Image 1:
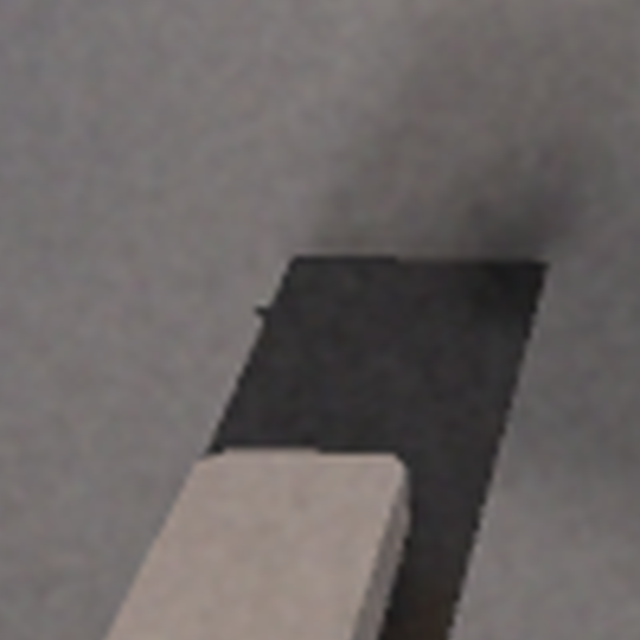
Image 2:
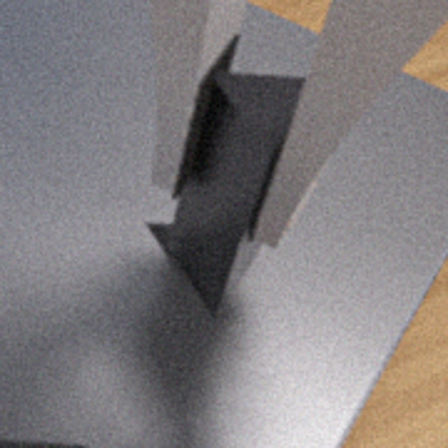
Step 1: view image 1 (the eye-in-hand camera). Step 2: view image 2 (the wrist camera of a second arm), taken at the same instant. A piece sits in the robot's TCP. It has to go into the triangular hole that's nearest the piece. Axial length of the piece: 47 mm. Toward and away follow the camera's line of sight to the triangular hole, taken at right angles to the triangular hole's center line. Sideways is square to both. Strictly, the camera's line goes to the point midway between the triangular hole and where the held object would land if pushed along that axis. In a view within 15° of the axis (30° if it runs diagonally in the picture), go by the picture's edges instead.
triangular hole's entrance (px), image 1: (389, 376)
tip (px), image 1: (425, 318)
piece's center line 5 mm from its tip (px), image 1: (406, 374)
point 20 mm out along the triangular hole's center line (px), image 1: (285, 639)
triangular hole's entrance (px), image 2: (192, 248)
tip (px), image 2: (213, 272)
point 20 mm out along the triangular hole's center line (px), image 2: (208, 176)
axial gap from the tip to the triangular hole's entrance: 0.7 mm
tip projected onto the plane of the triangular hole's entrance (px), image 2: (212, 274)
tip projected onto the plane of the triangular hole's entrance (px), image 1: (428, 310)

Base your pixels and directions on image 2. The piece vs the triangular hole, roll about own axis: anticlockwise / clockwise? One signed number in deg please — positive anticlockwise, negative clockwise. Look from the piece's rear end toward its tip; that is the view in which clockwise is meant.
0

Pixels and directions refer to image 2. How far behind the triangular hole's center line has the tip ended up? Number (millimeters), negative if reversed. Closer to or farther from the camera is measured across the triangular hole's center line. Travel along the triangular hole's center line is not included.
-4.3

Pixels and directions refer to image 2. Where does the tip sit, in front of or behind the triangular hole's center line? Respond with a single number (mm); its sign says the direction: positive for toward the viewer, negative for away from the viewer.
4.3

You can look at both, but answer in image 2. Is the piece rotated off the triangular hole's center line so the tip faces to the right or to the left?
left

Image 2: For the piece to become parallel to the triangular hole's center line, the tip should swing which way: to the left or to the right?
right

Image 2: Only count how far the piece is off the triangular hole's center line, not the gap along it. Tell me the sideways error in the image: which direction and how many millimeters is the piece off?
Right, 4.3 mm

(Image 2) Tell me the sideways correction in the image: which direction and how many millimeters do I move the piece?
Left, 4.3 mm

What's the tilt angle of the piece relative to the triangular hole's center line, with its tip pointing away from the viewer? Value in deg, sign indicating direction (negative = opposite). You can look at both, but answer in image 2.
4
